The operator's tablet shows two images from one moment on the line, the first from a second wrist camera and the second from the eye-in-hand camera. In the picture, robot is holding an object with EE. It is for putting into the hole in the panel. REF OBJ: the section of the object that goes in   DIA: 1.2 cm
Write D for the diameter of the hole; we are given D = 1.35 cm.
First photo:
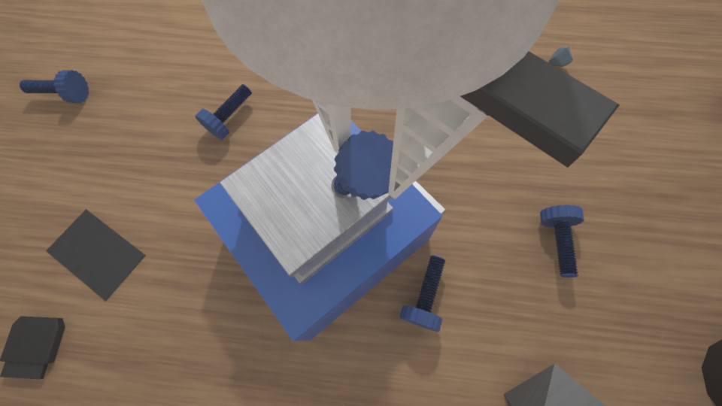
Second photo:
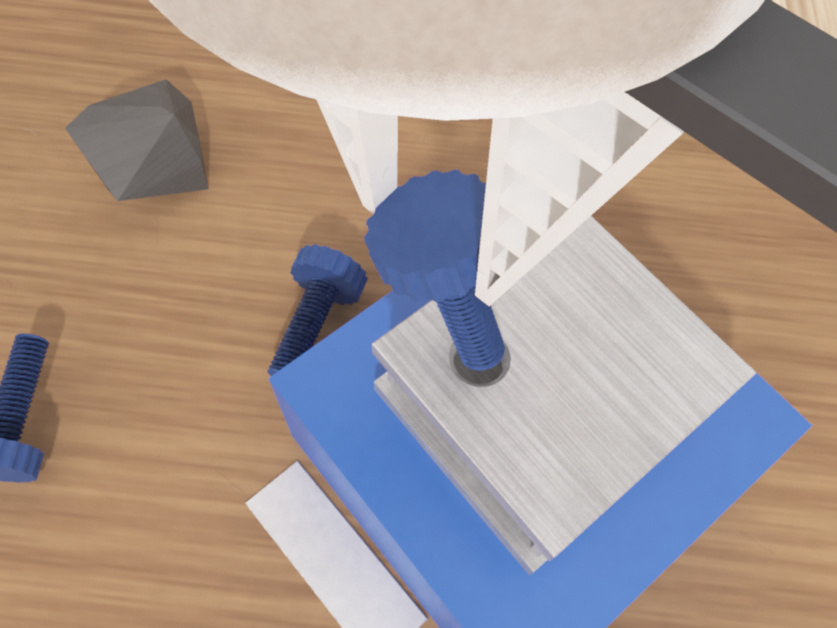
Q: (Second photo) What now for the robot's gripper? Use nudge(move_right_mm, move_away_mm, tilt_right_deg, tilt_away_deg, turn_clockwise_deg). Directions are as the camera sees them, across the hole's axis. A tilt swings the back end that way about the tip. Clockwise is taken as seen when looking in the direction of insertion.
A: nudge(-0.3, -0.8, 21, -6, 0)
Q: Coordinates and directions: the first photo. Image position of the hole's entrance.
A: (345, 185)
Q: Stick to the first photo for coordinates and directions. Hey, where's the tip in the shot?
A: (344, 185)
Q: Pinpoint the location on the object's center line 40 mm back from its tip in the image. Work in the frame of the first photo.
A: (365, 168)
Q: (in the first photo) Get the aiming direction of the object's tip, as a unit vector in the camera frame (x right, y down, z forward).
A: [-0.28, 0.14, 0.95]
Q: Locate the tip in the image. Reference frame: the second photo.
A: (482, 351)
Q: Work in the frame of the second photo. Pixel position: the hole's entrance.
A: (479, 357)
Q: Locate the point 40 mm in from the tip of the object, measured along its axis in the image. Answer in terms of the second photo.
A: (442, 250)
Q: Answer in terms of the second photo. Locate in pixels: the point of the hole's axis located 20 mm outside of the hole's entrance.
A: (489, 325)
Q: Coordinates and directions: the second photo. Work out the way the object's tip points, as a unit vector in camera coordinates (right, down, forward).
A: [0.28, 0.58, 0.76]
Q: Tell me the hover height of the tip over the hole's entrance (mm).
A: 2.2 mm
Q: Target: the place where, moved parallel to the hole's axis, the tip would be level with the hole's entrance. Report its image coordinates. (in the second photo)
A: (481, 355)
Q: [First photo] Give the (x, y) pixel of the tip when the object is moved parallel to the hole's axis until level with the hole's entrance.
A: (344, 186)
